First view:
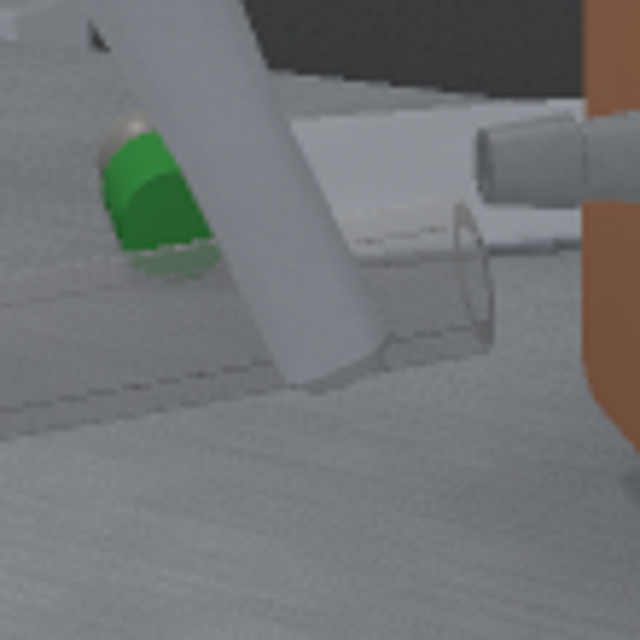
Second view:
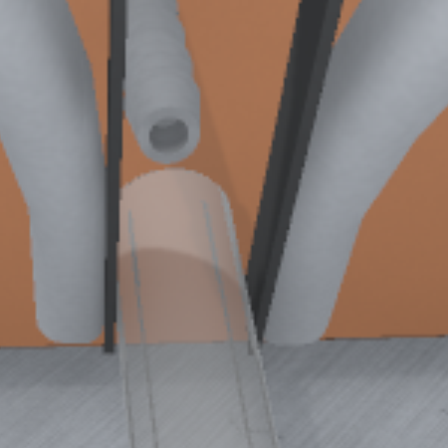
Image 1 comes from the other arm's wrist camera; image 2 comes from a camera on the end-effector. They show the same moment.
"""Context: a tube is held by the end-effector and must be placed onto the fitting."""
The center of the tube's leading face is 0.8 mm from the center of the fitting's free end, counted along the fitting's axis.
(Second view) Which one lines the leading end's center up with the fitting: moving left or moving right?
Right
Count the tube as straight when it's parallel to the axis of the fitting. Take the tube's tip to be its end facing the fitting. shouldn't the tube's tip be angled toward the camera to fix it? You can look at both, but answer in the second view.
no
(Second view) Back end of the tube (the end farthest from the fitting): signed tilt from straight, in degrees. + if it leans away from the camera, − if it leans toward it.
6.5°
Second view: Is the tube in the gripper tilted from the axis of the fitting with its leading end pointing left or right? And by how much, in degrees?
Right, 1.2°
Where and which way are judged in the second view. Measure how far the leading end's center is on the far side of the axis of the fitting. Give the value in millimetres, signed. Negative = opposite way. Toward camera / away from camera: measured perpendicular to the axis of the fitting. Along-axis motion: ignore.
8
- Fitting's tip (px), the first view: x=483, y=166
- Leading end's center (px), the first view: x=473, y=274
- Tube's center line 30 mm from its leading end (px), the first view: x=51, y=349
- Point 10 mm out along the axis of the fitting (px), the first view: x=341, y=175
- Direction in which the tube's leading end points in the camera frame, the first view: [0.98, -0.17, 0.04]
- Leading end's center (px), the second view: x=168, y=218
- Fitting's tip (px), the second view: x=168, y=135
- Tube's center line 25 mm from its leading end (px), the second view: x=199, y=419
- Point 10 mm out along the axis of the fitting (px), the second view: x=180, y=194
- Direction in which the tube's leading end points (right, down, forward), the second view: [-0.06, -0.75, 0.66]
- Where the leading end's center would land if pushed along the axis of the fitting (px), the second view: x=167, y=214
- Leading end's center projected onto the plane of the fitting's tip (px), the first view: x=484, y=273
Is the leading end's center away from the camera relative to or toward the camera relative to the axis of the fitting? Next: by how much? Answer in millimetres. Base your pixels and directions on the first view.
Away, 2 mm
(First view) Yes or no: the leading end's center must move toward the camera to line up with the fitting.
Yes
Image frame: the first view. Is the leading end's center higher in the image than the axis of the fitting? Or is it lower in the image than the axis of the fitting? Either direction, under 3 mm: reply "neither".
Lower
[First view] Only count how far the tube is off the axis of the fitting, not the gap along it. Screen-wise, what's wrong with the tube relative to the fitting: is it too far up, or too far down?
It's too far down on the screen.
